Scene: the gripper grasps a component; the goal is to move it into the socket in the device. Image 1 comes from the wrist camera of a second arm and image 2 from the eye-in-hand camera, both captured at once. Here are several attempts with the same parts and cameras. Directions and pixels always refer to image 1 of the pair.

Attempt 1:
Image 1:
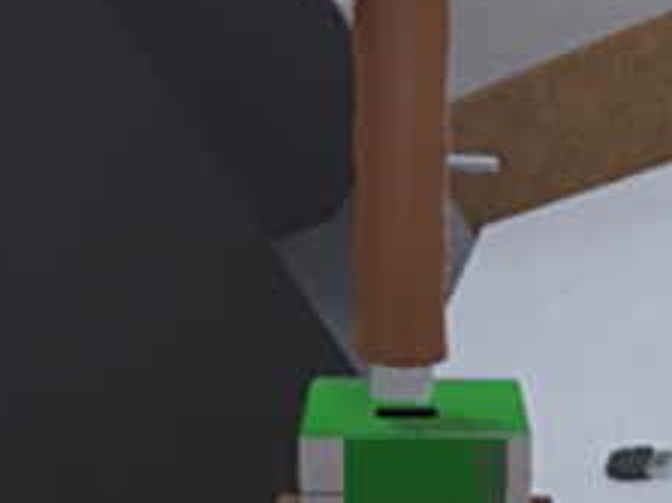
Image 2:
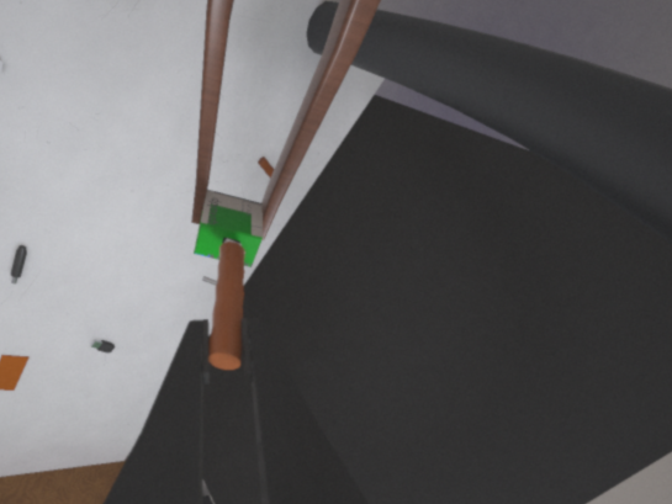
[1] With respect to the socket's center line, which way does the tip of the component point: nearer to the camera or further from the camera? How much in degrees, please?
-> 0°
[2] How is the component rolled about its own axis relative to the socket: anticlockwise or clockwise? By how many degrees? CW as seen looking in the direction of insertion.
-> clockwise, 10°
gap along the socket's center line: 3 mm

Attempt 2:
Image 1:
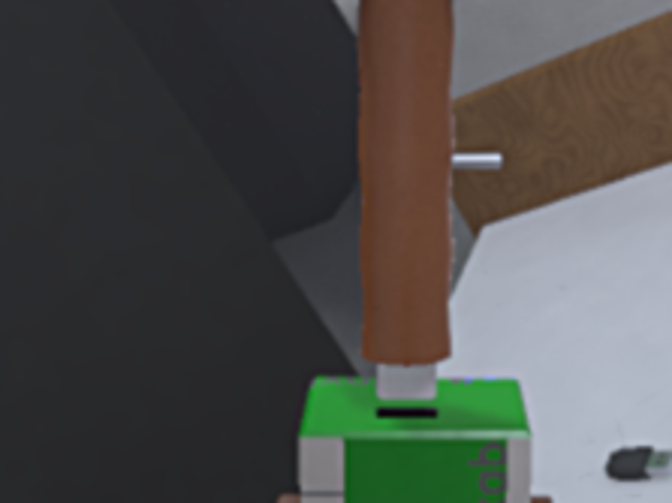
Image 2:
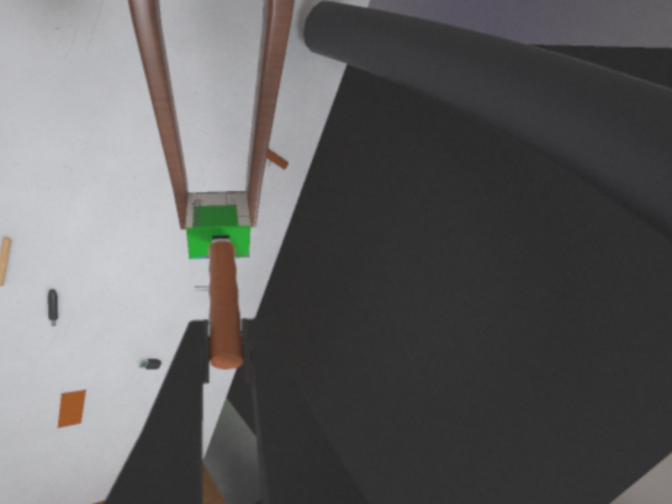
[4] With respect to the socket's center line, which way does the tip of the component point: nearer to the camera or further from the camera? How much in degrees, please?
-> 0°
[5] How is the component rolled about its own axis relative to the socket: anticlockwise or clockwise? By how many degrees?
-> 0°
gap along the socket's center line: 3 mm

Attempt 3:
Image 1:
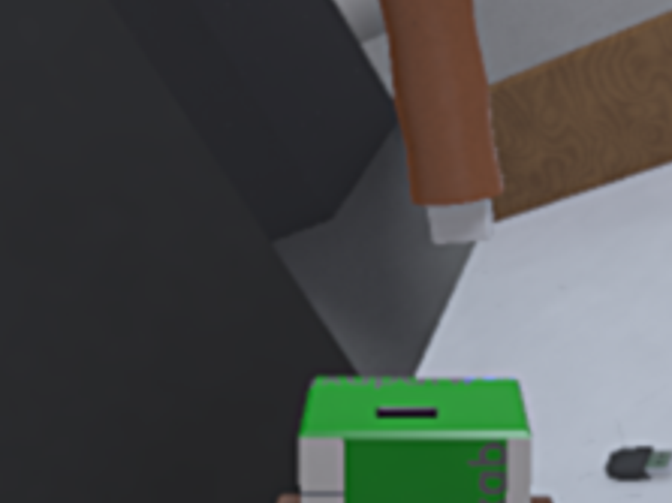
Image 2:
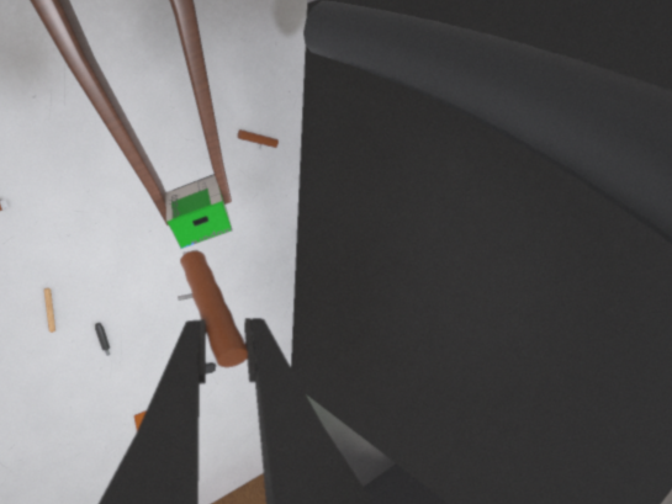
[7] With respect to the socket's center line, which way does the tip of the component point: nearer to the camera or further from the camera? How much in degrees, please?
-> 0°
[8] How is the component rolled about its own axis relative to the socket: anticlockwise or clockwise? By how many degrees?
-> clockwise, 17°
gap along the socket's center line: 23 mm

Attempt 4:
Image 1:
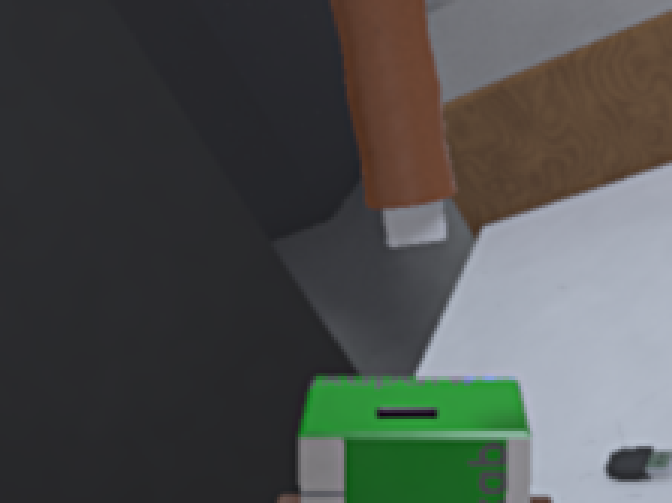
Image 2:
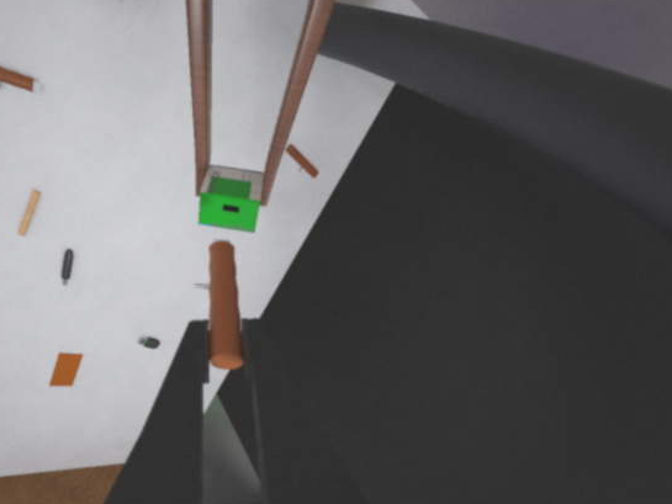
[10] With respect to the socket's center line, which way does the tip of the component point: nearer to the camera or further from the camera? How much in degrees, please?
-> 0°
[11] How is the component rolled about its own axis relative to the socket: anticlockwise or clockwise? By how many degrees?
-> clockwise, 2°
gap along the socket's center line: 22 mm
